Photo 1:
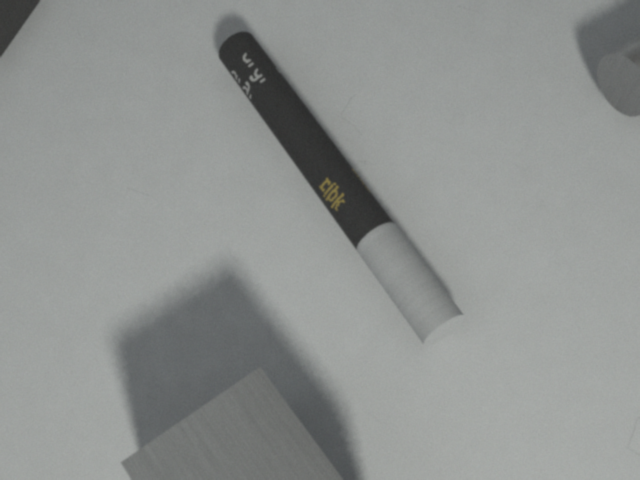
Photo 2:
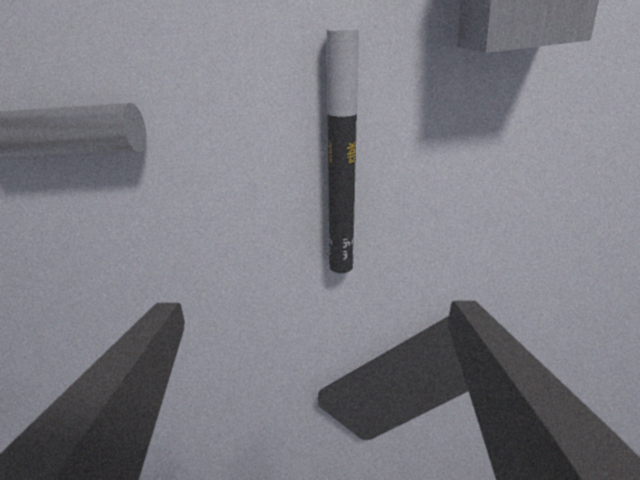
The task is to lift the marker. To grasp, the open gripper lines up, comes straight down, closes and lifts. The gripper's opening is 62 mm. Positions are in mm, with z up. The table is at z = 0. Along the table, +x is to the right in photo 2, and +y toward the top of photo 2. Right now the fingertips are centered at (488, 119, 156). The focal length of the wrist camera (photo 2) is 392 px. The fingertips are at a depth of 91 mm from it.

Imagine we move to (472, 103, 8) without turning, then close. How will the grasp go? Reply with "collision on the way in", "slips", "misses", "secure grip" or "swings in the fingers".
collision on the way in

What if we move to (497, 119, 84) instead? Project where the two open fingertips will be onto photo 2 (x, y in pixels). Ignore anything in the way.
(259, 192) and (417, 191)

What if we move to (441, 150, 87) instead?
(89, 112) and (269, 112)

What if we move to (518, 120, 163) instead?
(311, 325) and (595, 322)

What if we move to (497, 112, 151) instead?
(228, 320) and (474, 318)

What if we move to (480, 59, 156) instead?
(188, 463) and (390, 461)

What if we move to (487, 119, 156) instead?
(178, 312) and (445, 310)
